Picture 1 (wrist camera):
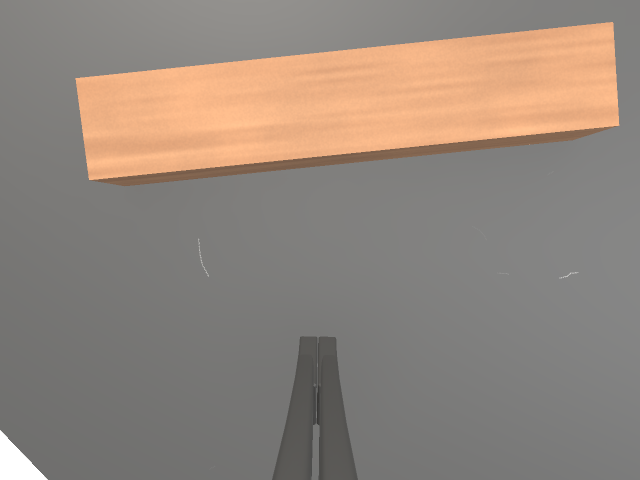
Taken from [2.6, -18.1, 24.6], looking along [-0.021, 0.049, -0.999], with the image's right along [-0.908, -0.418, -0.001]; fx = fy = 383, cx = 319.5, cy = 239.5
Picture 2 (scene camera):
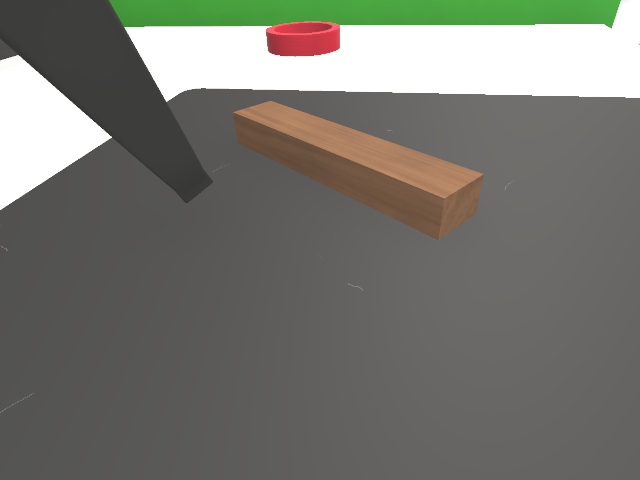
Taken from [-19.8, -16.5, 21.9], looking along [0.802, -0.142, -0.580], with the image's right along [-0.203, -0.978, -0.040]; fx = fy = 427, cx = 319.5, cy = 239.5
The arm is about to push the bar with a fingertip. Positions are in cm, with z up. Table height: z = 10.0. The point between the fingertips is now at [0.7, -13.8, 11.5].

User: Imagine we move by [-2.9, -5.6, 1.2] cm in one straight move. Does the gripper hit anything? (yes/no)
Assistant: no

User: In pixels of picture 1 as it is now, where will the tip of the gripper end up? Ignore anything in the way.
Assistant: [475, 248]

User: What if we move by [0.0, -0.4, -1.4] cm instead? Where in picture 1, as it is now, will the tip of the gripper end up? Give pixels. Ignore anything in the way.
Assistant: [322, 332]
